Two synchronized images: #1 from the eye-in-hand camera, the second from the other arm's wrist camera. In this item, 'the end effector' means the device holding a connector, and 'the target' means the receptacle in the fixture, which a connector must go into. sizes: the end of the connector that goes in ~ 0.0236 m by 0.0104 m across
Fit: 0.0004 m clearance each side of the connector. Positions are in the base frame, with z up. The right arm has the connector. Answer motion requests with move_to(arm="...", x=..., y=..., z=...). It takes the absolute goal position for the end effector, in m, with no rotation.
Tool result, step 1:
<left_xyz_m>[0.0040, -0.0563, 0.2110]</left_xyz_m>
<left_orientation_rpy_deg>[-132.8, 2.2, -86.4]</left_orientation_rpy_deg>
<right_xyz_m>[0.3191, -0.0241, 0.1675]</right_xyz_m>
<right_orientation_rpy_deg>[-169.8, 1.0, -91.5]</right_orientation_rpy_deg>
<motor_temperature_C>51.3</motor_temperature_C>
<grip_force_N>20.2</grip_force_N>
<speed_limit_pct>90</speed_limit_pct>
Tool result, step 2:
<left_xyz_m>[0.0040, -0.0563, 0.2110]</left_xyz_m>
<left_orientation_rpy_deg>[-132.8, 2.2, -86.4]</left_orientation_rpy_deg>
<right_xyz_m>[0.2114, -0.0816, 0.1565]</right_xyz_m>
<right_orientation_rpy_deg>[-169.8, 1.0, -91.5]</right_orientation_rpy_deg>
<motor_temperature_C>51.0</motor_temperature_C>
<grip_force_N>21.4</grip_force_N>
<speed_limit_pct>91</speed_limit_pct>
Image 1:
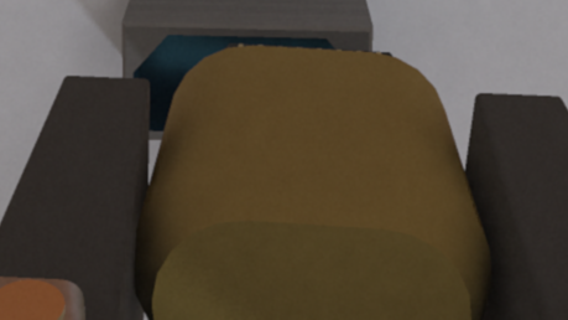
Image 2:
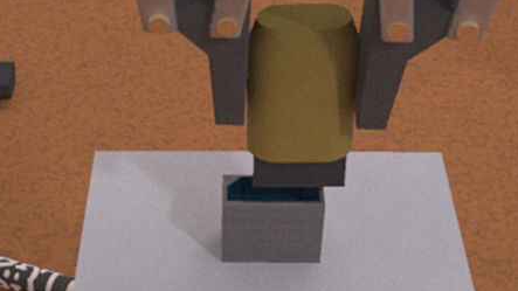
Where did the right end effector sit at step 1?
[0.3191, -0.0241, 0.1675]
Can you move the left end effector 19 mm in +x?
move_to(arm="left", x=0.0230, y=-0.0563, z=0.2110)
